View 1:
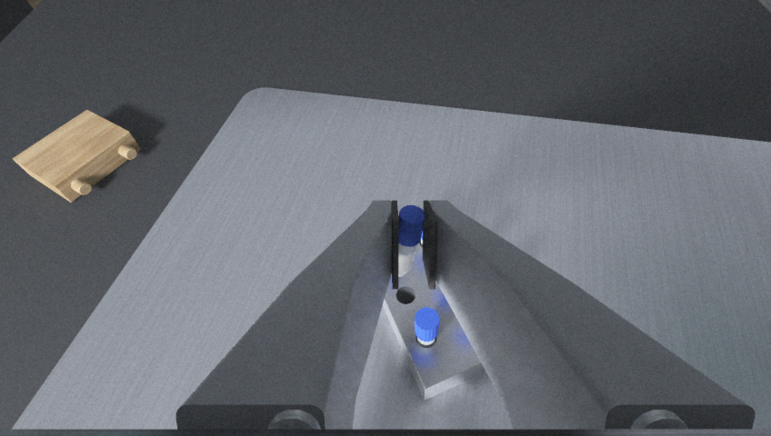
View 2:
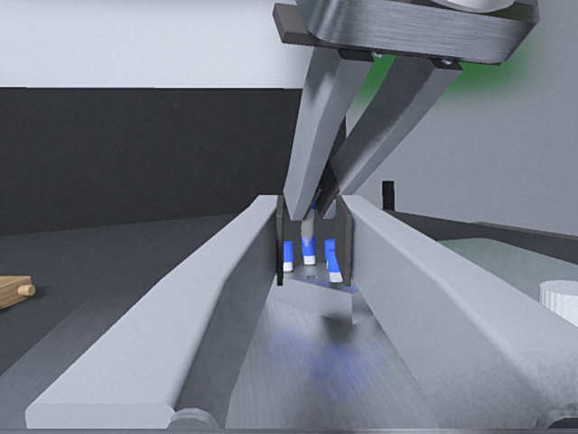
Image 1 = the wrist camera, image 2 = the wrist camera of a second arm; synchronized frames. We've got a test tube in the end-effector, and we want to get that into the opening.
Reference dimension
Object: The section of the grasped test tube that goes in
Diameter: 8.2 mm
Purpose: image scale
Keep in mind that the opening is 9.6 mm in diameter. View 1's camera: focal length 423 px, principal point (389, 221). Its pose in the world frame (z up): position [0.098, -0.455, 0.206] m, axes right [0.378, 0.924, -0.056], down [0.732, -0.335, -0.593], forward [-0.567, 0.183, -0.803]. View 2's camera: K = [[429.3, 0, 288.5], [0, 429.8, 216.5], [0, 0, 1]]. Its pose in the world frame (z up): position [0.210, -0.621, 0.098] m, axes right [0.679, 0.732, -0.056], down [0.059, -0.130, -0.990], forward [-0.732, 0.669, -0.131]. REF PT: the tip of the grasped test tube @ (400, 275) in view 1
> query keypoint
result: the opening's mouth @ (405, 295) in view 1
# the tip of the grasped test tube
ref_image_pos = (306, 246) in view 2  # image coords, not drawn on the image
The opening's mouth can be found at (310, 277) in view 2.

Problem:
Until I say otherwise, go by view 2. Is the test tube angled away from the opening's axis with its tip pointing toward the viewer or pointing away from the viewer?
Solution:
Toward
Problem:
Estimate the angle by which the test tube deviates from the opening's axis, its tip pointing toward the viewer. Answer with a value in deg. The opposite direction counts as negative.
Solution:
+12
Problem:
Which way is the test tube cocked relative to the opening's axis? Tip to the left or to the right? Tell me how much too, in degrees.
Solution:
Left, 5°
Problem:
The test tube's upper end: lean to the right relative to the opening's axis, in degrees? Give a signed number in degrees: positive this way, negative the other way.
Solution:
+5
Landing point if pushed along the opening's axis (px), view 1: (401, 297)
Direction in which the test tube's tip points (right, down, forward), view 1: [-0.11, 0.71, 0.70]
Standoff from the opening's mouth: 22 mm
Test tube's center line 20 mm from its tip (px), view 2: (307, 216)
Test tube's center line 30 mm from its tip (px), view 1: (409, 228)
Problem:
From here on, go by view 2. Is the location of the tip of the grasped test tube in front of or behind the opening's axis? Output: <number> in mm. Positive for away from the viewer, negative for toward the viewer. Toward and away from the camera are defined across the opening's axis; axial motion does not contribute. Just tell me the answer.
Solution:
-2
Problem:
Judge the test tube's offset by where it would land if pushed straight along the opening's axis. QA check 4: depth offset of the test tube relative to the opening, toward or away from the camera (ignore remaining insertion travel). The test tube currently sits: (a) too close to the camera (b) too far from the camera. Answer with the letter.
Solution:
a
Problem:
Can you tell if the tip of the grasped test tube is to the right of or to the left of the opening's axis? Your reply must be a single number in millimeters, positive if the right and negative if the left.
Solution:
-1
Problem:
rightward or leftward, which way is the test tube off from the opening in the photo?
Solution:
leftward
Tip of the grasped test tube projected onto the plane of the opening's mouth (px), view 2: (308, 278)
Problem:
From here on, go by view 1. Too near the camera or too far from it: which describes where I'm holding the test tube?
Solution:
Too near the camera.
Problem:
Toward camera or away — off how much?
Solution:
1 mm toward the camera.
